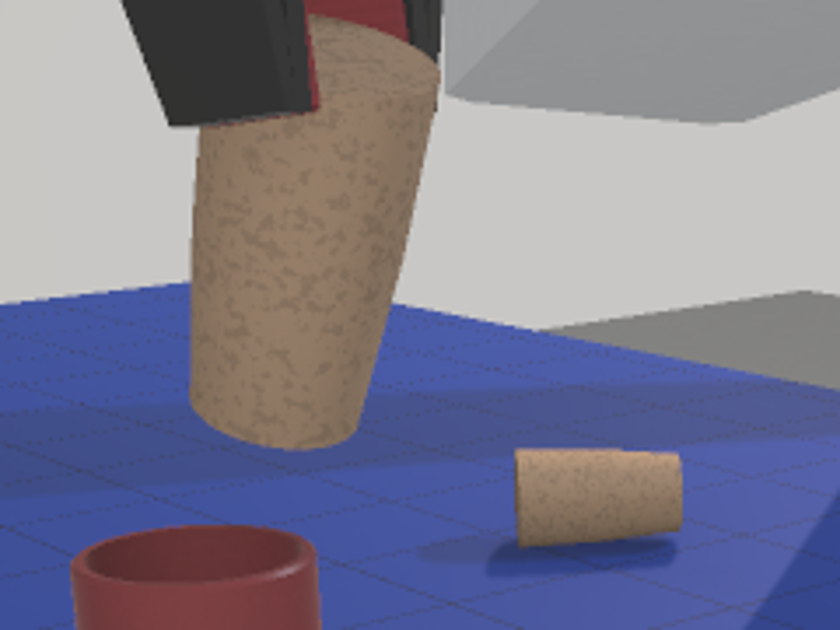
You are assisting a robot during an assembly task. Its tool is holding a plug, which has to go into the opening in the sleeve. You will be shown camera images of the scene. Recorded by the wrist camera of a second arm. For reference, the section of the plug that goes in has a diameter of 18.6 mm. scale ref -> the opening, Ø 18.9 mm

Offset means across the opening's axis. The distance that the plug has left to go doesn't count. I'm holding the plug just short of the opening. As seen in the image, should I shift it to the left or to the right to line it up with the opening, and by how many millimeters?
To the left, 8.2 mm
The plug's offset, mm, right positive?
8.2 mm
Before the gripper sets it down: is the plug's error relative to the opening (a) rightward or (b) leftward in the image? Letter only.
a
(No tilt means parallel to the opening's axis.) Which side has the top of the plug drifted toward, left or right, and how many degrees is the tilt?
Right, 11°
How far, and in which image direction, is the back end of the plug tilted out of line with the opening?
11° to the right
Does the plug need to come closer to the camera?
Yes.
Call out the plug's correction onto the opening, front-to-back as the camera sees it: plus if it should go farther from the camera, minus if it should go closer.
-14.9 mm
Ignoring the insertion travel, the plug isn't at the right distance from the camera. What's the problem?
It's too far from the camera.
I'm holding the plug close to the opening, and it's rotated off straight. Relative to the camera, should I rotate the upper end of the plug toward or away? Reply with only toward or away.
away
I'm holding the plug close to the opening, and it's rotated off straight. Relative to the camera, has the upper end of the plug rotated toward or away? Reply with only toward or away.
toward
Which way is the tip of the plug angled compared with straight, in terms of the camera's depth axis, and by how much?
Away from the camera, 16°
